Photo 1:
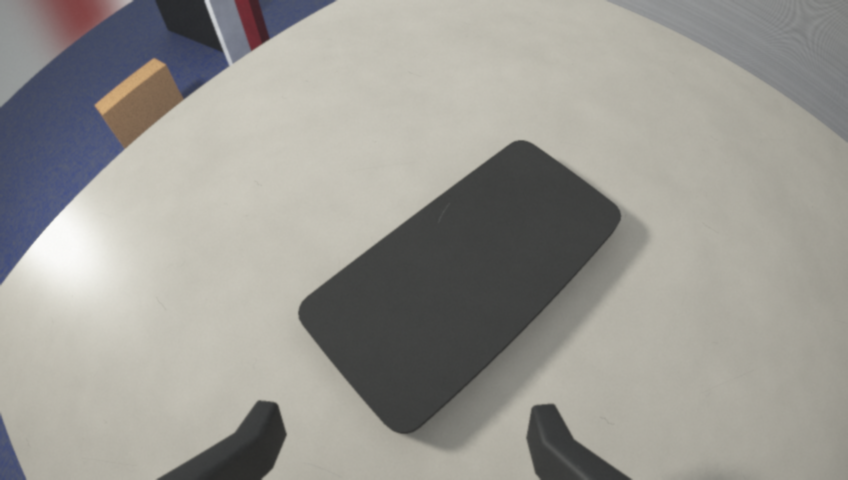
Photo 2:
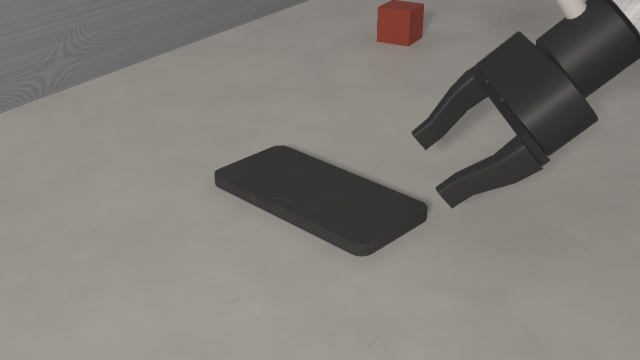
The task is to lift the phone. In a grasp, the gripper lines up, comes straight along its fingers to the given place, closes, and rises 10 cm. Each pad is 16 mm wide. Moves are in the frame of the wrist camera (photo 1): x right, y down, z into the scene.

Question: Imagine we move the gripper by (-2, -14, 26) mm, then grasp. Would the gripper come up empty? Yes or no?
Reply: Yes

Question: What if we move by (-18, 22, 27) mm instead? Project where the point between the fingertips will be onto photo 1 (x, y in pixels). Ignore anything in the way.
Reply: (361, 445)

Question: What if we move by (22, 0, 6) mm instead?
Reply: (472, 419)

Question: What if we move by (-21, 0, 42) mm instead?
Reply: (356, 381)

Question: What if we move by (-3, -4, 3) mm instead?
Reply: (394, 411)

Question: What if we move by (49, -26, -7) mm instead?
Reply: (574, 349)

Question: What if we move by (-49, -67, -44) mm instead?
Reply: (155, 191)

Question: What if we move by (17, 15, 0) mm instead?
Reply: (457, 467)
